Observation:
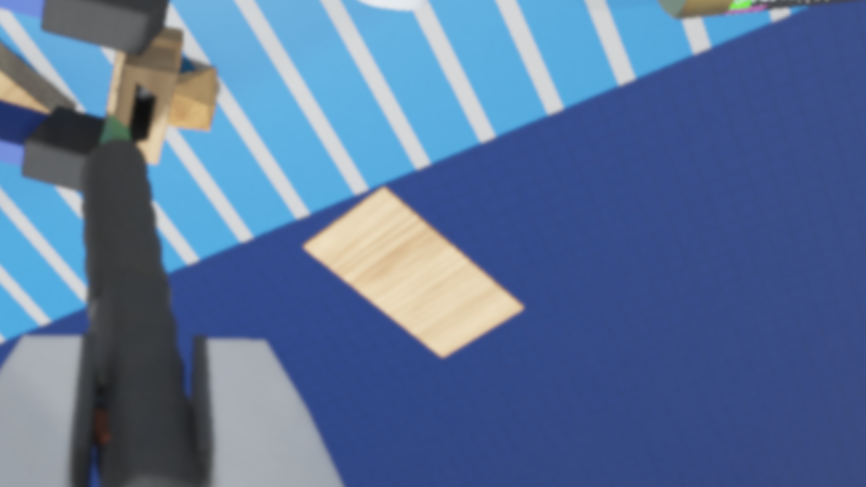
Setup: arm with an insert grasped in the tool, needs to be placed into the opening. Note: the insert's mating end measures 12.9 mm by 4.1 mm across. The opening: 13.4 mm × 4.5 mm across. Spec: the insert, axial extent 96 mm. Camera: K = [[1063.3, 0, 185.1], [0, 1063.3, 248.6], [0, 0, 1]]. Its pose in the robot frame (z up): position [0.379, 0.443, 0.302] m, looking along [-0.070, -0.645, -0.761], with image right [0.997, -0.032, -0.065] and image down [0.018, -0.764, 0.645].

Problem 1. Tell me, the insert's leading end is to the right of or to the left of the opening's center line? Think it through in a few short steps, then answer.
Tip at (110, 144), opening at (141, 117)
Gap along the axis ≈ 5.5 mm
Pushed straight in, it lands at (111, 133)
Its miss has a component of 29.0 px to the left
Scale that way ≈ 5.29 px/mm
Offset = 29.0 / 5.29 = 5.5 mm
=> left

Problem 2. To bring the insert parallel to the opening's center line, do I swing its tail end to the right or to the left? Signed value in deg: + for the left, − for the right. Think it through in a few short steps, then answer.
Tip at (110, 144)
50 mm back along its center line: (126, 289)
If it were straight, that would be at (96, 286)
The difference has a component of 30.2 px to the right
At about 6.91 px/mm, that's 30.2 / 6.91 = 4.4 mm
Its tail end leans asin(4.4 / 50) = 5° that way, so its tip points to the left
=> 5

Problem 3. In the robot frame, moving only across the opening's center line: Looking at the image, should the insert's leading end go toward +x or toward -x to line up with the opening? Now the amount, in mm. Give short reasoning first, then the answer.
Move to the right ≈ 5.5 mm, along [0.99, -0.12, -0.07]
Move away from the viewer ≈ -3.7 mm, along [-0.11, -0.98, 0.19]
x: 5.5 × 0.99 + -3.7 × -0.11 = 5.9 mm
=> 5.9 mm +x

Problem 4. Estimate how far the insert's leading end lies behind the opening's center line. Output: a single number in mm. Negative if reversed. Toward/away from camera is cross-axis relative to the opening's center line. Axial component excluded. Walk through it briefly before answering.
Tip at (110, 144), opening at (141, 117)
Gap along the axis ≈ 5.5 mm
Pushed straight in, it lands at (111, 133)
Its miss has a component of 18.2 px away from the viewer
Scale that way ≈ 4.89 px/mm
Offset = 18.2 / 4.89 = 3.7 mm
=> 3.7

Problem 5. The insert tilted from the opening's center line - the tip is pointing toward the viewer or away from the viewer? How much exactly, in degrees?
0°

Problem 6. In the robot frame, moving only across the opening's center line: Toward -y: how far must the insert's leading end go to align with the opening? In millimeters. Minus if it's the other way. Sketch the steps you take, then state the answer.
Move to the right ≈ 5.5 mm, along [0.99, -0.12, -0.07]
Move away from the viewer ≈ -3.7 mm, along [-0.11, -0.98, 0.19]
y: 5.5 × -0.12 + -3.7 × -0.98 = 3.0 mm
=> -3.0

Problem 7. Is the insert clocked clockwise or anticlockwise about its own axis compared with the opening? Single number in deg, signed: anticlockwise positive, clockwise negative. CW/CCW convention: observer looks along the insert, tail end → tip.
-7

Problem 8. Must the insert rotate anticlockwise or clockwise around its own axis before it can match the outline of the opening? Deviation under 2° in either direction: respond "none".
anticlockwise

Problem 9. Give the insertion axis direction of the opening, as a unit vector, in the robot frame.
[-0.09, -0.18, -0.98]

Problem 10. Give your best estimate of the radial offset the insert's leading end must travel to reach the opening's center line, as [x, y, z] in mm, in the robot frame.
[5.8, 3.0, -1.1]

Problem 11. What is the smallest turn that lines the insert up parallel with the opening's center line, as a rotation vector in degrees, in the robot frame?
[-1, -5, 1]

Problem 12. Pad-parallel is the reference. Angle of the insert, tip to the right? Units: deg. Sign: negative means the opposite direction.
-5
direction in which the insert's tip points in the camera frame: [-0.11, -0.50, 0.86]
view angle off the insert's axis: 25°
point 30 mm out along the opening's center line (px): (139, 187)
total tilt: 5°
